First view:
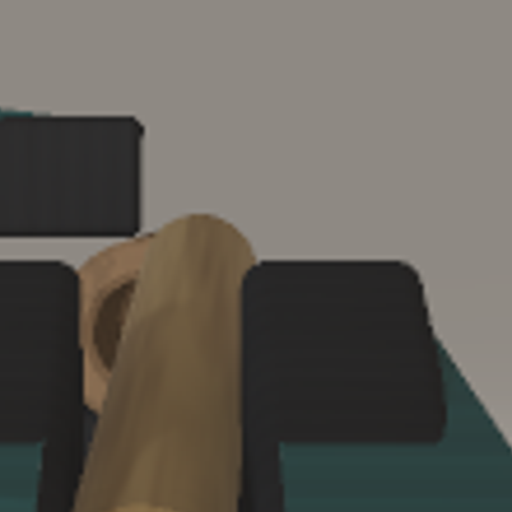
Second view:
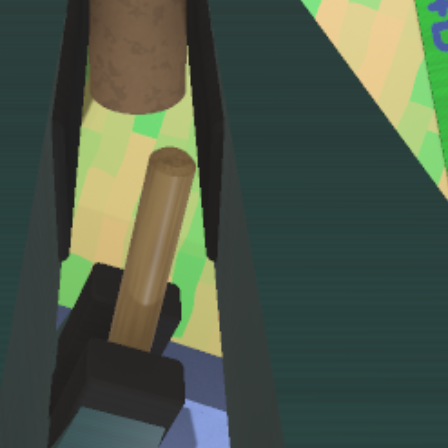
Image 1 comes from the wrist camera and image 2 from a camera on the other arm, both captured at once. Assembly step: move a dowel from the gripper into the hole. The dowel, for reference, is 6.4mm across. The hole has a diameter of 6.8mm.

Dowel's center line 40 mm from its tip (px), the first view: (159, 491)
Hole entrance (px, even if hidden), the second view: (137, 92)
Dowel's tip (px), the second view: (174, 156)
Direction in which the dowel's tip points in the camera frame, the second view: [0.18, -0.89, -0.43]
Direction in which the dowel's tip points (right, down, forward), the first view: [0.06, -0.31, 0.95]
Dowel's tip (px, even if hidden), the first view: (200, 266)
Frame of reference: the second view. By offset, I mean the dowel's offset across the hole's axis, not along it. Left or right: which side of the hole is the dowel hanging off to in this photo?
right
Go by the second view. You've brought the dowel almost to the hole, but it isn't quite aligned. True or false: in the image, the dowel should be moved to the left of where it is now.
True
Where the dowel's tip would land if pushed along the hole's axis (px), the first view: (217, 257)
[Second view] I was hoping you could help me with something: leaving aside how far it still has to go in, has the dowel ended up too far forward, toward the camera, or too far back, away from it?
back
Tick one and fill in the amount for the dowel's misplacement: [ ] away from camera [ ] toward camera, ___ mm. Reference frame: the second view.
Away from camera, 4 mm
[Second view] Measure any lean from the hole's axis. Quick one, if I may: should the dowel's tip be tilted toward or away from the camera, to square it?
Away
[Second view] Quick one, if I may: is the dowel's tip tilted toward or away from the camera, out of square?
Toward
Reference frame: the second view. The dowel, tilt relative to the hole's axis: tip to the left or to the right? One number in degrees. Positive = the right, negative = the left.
+10
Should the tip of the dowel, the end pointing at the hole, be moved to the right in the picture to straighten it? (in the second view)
No
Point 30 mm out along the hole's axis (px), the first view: (79, 380)
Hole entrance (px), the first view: (147, 334)
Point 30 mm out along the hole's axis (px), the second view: (137, 290)
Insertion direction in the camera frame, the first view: [0.11, -0.13, 0.98]
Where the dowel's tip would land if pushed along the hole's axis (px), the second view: (175, 76)
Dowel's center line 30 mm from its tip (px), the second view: (133, 326)
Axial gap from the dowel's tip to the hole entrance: 12 mm
